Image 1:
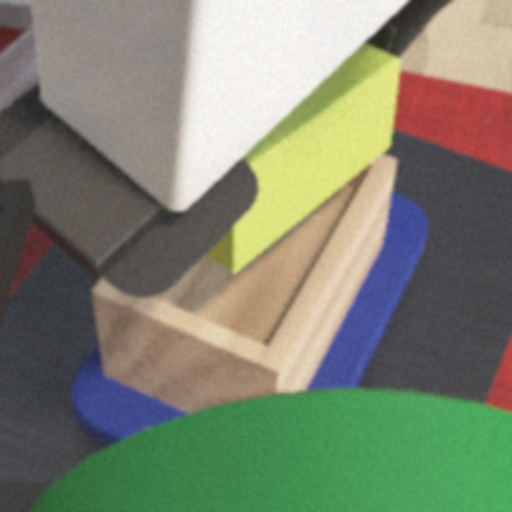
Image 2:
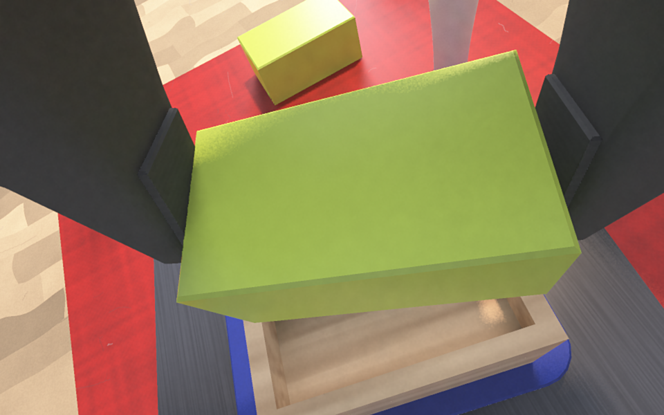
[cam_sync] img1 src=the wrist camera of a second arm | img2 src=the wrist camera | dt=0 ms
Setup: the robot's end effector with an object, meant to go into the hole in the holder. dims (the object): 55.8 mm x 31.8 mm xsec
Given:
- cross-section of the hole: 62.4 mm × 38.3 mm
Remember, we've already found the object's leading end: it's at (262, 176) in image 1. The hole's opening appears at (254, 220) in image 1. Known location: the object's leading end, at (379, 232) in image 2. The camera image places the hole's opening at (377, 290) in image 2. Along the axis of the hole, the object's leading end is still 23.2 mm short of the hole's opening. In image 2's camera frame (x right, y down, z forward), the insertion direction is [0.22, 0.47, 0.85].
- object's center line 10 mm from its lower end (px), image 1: (264, 142)
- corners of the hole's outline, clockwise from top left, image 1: (243, 116), (372, 165), (268, 346), (121, 283)
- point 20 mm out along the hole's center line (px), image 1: (256, 166)
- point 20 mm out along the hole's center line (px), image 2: (365, 262)
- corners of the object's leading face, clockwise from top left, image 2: (263, 191), (501, 144), (540, 291), (259, 319)
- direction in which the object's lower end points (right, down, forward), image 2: [0.31, 0.38, 0.87]
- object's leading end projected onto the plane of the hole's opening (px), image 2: (389, 270)
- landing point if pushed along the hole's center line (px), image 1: (260, 239)

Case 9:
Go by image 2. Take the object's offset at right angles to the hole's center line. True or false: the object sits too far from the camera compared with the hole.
True

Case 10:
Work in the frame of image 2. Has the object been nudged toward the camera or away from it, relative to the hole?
Away from it

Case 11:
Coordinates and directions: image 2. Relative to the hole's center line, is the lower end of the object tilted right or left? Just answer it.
right

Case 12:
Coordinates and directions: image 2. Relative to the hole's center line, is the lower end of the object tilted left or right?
right

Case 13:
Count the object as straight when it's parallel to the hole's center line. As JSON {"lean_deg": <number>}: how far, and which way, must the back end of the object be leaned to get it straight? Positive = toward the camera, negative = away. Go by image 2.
{"lean_deg": -4}

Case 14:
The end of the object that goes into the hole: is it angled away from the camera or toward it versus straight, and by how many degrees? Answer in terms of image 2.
Away from the camera, 4°

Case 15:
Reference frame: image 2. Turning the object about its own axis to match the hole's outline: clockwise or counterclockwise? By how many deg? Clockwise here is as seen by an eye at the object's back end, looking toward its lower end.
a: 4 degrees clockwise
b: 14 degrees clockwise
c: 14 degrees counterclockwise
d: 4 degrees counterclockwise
c

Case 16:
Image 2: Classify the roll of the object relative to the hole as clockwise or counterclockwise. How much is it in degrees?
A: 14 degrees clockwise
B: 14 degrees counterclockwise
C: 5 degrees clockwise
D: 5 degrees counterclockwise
A

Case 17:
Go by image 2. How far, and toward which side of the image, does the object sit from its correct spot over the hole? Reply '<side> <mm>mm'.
right 4.6mm

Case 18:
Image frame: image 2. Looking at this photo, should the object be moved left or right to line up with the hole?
It should be moved left.
